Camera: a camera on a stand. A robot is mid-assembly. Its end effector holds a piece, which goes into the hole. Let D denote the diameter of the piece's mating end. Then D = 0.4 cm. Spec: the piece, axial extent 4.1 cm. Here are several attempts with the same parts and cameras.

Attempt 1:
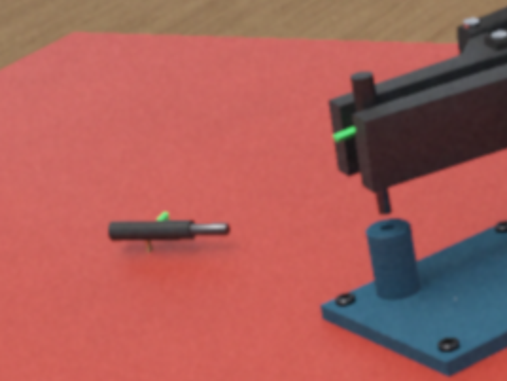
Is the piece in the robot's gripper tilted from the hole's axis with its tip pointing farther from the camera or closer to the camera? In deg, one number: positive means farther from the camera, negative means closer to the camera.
0

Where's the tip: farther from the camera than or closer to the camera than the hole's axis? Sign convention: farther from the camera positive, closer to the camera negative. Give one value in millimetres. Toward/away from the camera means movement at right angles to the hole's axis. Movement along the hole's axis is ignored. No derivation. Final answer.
0

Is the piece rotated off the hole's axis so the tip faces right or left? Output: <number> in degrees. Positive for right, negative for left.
0

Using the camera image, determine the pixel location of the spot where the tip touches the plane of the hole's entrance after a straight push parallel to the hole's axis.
(387, 226)

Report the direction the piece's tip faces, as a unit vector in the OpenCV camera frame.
[0.12, 0.87, 0.48]

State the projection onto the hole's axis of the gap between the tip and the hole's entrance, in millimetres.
4

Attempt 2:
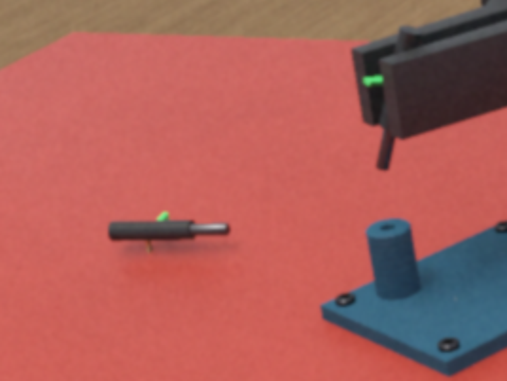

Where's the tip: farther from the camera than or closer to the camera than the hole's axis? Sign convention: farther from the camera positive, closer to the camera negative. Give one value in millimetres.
2

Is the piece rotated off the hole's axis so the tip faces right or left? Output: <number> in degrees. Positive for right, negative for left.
-20

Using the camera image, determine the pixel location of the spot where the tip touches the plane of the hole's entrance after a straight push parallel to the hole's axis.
(391, 223)

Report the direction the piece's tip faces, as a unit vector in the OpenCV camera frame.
[-0.23, 0.86, 0.47]

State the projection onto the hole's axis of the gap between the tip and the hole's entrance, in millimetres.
17

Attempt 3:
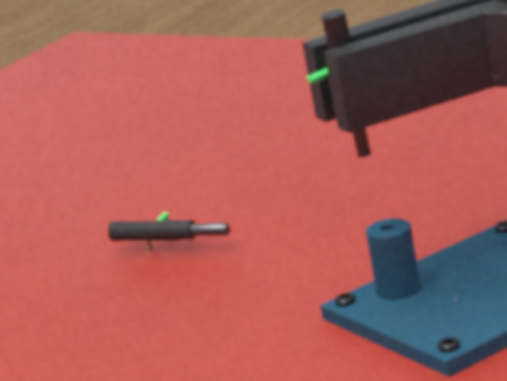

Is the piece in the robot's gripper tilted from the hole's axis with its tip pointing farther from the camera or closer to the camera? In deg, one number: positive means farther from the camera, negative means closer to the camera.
1

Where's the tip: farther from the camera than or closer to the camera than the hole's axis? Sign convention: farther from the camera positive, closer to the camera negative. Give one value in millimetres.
-2

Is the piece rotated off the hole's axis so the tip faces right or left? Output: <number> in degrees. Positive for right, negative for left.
3

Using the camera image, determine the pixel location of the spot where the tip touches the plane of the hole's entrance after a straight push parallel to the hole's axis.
(377, 230)

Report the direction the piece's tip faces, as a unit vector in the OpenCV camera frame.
[0.16, 0.85, 0.50]

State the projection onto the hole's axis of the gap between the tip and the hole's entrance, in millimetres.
23

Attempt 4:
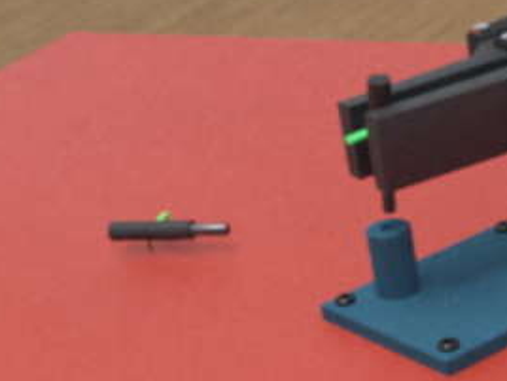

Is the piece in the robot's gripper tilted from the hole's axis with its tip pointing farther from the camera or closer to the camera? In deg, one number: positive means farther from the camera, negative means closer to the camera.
9

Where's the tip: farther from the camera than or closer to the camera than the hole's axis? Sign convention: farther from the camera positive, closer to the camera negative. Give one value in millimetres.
-2

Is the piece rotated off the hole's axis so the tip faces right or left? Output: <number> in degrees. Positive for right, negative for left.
-4

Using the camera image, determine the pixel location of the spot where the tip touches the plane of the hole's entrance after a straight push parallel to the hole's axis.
(392, 229)

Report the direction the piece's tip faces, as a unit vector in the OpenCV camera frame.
[0.03, 0.80, 0.60]

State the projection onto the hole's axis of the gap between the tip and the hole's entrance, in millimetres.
6

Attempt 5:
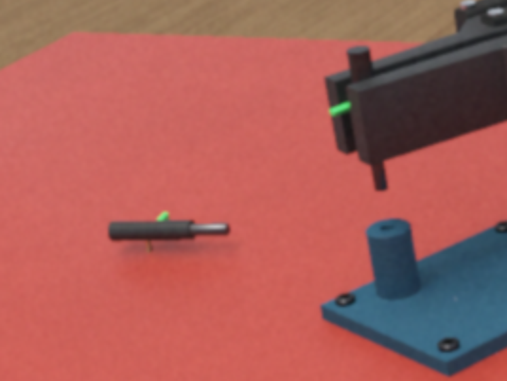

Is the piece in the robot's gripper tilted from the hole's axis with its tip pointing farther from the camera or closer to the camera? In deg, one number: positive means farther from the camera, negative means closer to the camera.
0

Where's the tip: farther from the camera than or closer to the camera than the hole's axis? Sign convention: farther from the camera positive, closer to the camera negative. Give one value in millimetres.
0

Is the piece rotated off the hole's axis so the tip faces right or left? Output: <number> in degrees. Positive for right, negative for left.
0

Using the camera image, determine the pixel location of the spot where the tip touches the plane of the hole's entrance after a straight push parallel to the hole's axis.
(387, 226)

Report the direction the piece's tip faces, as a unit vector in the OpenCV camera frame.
[0.12, 0.87, 0.48]

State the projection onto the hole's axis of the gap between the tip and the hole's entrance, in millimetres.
12

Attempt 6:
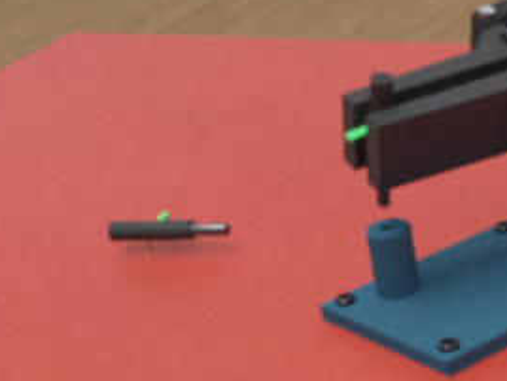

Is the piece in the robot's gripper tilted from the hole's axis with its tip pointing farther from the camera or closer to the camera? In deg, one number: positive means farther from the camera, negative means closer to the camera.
13

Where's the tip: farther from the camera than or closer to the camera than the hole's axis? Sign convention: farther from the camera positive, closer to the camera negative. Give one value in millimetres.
1

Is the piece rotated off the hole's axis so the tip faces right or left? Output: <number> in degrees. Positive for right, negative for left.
-7

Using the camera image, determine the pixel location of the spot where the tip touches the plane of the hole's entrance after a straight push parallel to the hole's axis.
(387, 225)

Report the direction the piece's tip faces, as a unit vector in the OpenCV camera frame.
[-0.04, 0.76, 0.65]

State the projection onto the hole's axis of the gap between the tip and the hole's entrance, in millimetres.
7

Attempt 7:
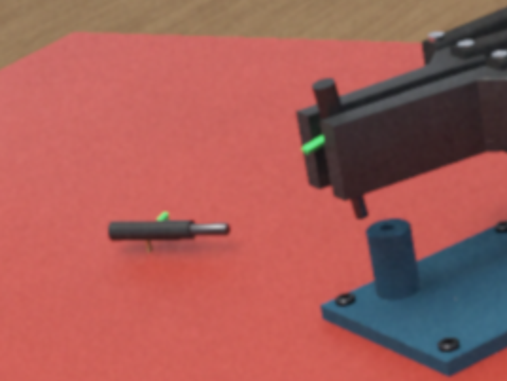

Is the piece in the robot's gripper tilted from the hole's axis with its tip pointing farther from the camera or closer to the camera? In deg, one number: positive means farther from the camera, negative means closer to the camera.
5

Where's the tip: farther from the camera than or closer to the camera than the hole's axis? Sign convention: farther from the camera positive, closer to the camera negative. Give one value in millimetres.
-8

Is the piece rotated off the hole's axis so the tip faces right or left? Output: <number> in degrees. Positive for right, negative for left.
6

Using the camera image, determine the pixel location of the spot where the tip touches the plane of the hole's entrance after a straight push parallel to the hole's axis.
(366, 241)

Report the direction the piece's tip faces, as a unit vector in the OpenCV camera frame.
[0.20, 0.81, 0.55]

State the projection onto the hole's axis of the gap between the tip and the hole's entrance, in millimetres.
8

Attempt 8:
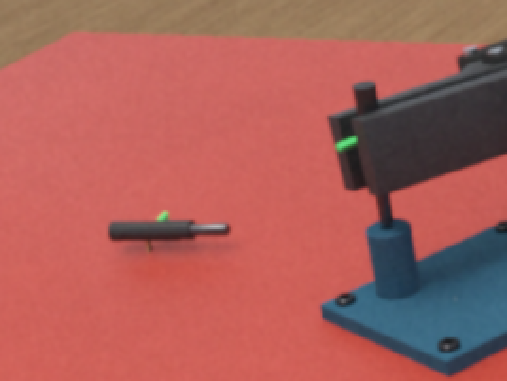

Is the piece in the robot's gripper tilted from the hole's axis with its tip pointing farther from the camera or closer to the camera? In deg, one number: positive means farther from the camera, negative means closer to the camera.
0

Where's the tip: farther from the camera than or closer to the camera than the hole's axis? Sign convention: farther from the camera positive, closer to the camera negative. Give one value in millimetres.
0

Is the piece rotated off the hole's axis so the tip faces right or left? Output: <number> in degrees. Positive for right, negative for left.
0

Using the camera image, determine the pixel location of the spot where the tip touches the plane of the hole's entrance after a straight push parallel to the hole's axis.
(387, 226)

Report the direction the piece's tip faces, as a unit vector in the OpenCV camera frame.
[0.12, 0.87, 0.48]

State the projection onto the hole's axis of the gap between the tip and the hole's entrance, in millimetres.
1
